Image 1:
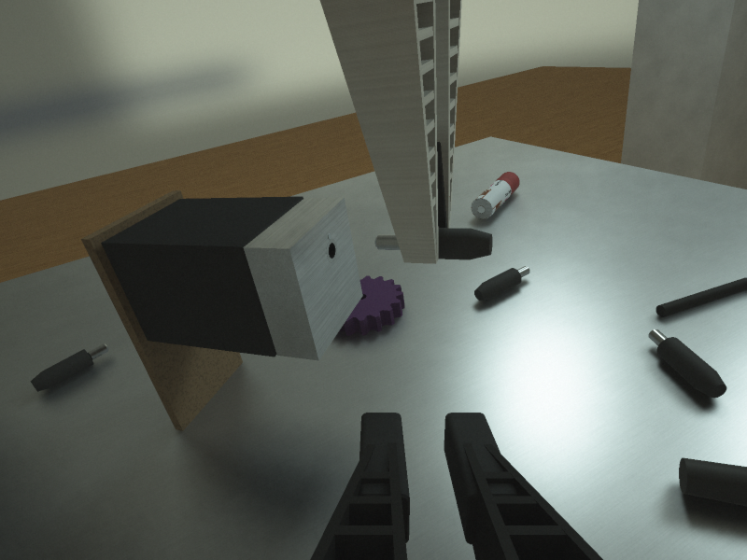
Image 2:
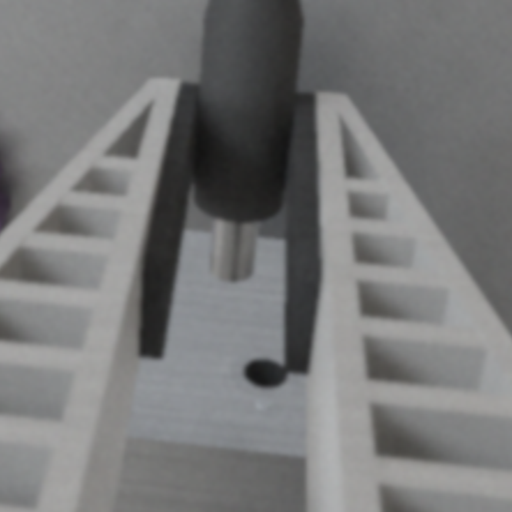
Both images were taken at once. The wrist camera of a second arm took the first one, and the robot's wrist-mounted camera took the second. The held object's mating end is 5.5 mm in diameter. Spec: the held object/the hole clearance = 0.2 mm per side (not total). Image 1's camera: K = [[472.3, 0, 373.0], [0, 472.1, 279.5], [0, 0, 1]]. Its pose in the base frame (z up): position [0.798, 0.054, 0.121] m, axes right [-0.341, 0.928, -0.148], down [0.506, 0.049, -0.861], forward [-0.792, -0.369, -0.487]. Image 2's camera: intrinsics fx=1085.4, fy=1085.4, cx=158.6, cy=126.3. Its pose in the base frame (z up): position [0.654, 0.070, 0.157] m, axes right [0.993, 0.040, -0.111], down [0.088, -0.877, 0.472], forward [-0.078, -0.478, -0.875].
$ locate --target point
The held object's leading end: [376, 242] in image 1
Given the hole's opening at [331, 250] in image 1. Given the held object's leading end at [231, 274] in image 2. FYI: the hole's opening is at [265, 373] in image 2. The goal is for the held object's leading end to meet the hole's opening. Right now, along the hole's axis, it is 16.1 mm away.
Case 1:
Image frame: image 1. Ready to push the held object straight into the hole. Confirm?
Not yet. Shift the held object 3.5 mm toward the bottom of the picture and 4.4 mm to the near side. Then slide it straight in.

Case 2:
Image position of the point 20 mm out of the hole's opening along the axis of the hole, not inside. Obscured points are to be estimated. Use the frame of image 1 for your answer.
[382, 252]

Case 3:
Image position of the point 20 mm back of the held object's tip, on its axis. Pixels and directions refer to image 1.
[430, 243]

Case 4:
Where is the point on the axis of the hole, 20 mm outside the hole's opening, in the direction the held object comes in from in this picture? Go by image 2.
[279, 246]

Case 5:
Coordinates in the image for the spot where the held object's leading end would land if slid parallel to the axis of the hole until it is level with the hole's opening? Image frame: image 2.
[222, 374]

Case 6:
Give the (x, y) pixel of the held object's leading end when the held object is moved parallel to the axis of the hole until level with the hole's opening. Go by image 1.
[337, 241]

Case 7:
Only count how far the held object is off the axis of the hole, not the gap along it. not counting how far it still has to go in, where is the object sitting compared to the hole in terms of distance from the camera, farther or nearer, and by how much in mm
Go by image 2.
nearer, 1.3 mm

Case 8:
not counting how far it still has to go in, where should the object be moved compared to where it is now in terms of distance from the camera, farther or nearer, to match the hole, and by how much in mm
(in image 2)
farther, 1.3 mm
